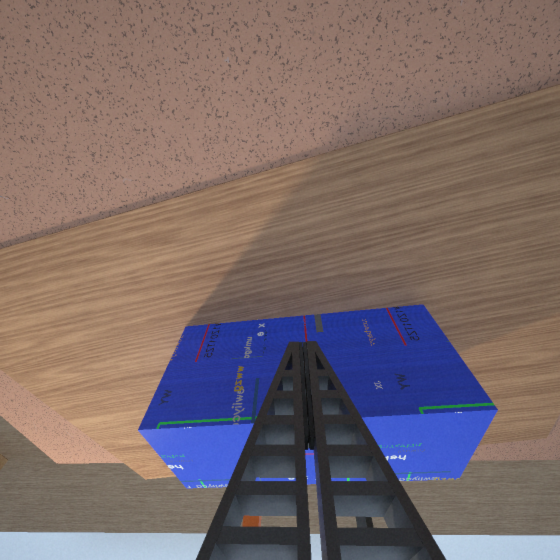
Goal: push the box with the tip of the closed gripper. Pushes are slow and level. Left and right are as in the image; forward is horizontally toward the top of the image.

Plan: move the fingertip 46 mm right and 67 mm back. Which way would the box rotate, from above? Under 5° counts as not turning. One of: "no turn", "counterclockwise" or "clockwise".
clockwise
